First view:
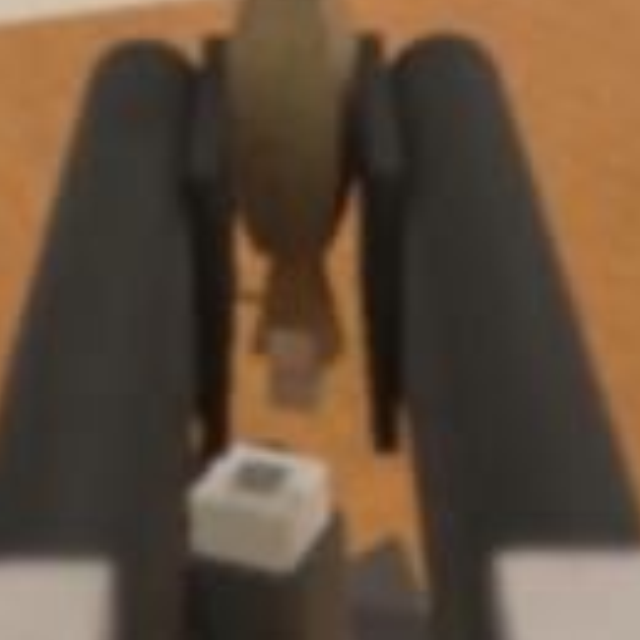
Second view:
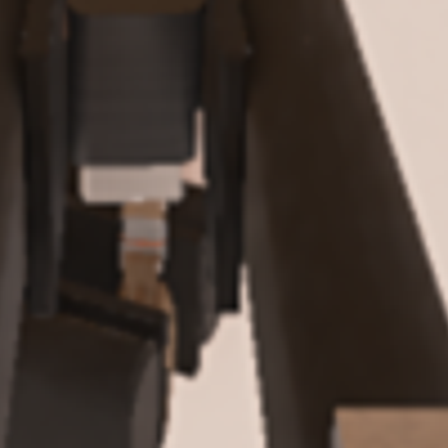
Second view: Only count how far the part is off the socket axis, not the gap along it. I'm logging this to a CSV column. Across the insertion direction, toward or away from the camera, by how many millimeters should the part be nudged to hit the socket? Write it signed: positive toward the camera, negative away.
3.7
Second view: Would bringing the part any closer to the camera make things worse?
No
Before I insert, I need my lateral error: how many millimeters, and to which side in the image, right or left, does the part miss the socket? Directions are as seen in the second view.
1.5 mm, right
